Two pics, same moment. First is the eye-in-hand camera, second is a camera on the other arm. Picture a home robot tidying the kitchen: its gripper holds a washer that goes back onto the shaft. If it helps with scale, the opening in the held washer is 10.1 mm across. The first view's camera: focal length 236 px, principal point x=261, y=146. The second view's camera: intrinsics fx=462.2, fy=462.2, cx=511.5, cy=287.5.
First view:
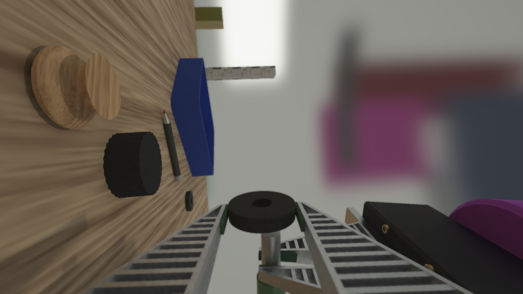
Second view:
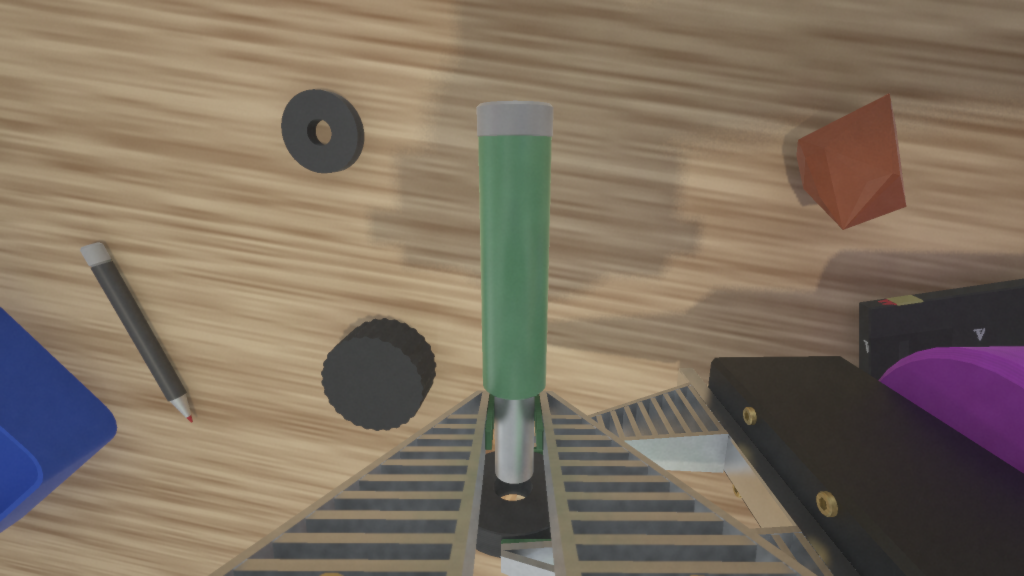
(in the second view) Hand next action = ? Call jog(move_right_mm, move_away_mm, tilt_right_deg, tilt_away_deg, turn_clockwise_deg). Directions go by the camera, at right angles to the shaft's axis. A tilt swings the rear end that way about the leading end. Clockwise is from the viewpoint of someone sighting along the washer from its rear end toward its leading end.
jog(0.3, -4.0, 0, -1, 0)
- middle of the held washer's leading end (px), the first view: x=262, y=216
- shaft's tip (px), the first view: x=270, y=231
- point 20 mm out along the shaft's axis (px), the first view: x=270, y=192
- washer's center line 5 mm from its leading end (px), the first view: x=261, y=206
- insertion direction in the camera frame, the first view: [0.02, 0.99, 0.17]
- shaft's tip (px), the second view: x=514, y=470
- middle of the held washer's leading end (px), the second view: x=512, y=486
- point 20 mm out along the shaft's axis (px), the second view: x=514, y=537
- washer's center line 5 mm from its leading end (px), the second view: x=512, y=502
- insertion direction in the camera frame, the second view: [0.00, -0.96, -0.28]
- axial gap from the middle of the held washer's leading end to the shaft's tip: 8 mm
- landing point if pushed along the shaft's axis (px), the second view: x=512, y=460
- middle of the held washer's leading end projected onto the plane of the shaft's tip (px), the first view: x=262, y=231

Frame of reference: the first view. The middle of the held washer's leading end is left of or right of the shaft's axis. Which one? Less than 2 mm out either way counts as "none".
left
